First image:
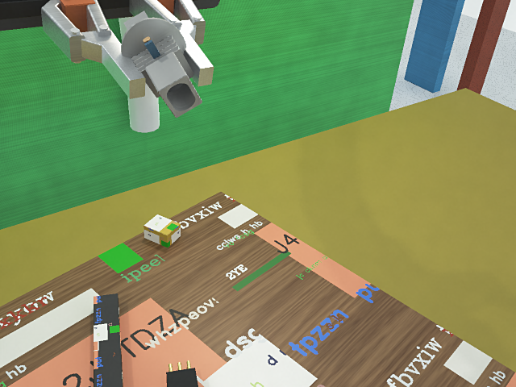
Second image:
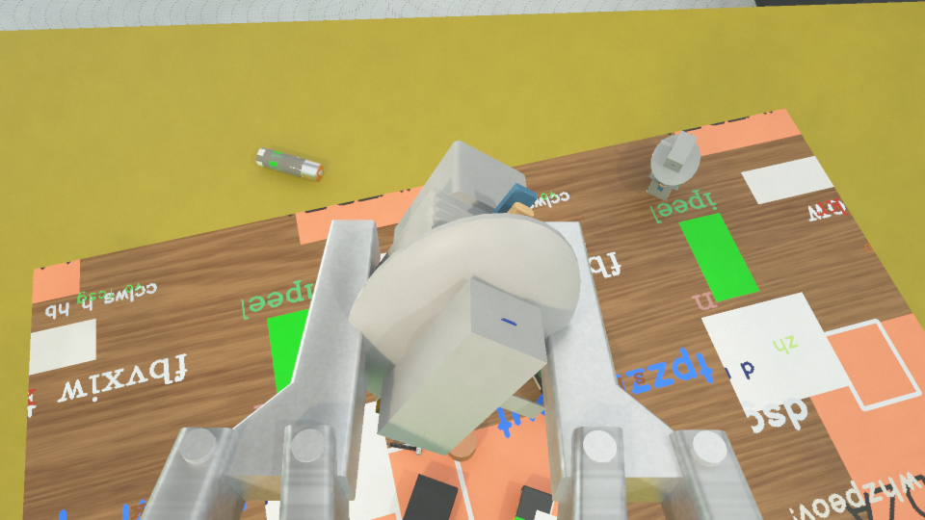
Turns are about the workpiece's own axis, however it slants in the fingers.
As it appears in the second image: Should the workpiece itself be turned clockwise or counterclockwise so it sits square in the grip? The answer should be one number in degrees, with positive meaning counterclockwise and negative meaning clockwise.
30.5
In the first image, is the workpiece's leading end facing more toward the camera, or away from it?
toward
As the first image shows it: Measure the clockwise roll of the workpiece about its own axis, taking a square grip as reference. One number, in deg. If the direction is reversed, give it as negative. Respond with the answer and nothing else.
-30.5
